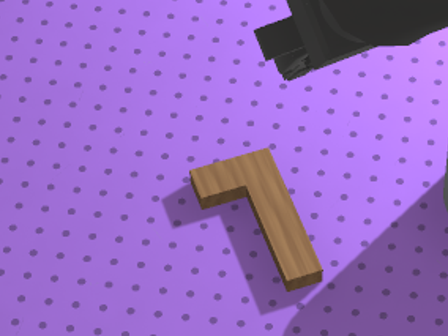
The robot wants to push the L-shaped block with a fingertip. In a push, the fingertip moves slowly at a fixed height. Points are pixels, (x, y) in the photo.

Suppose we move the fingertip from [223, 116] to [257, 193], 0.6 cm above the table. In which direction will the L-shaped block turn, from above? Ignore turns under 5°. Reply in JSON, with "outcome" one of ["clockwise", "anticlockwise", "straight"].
{"outcome": "straight"}

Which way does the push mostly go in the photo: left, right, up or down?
down
